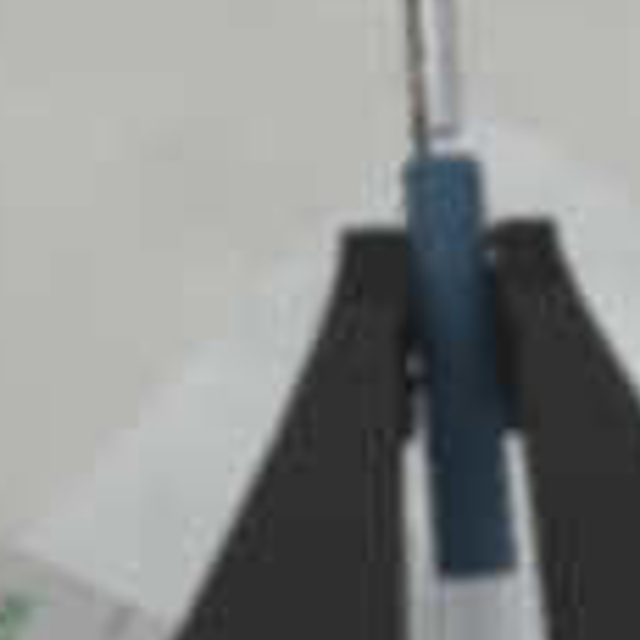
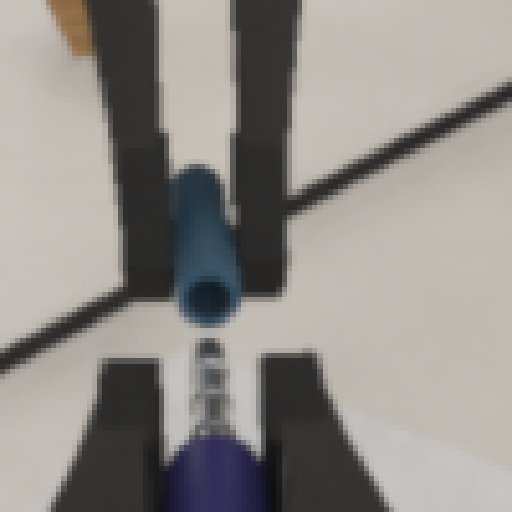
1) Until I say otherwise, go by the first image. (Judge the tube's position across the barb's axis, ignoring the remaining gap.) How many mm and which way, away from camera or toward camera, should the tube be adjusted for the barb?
4.3 mm away from the camera.
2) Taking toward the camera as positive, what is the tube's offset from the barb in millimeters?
4.3 mm
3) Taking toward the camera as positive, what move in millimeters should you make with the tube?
-4.3 mm
